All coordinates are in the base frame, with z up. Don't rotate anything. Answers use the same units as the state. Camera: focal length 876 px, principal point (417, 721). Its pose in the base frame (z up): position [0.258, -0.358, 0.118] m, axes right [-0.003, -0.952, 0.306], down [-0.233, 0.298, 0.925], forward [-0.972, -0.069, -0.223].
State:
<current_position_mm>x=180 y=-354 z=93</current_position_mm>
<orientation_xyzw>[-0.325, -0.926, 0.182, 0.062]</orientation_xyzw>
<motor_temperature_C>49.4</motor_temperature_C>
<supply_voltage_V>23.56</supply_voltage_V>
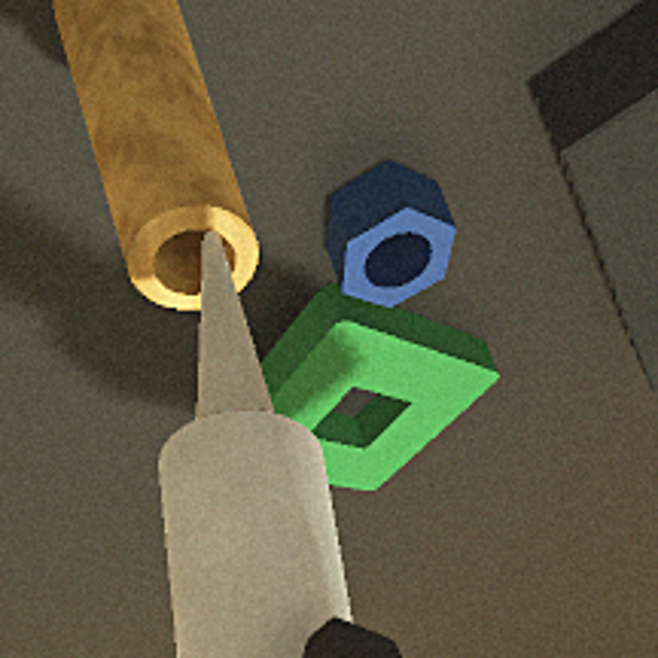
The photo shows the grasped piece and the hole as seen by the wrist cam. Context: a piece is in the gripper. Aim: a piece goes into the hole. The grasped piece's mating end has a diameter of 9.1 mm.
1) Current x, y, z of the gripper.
x=180 y=-354 z=93
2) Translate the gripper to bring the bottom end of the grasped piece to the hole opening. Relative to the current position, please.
x=-3 y=3 z=0
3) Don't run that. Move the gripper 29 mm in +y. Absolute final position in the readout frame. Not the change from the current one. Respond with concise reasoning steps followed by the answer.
Now at x=180 y=-354 z=93
Move by x=0 y=29 z=0
x: 180 + 0 = 180
y: -354 + 29 = -325
z: 93 + 0 = 93
=> x=180 y=-325 z=93
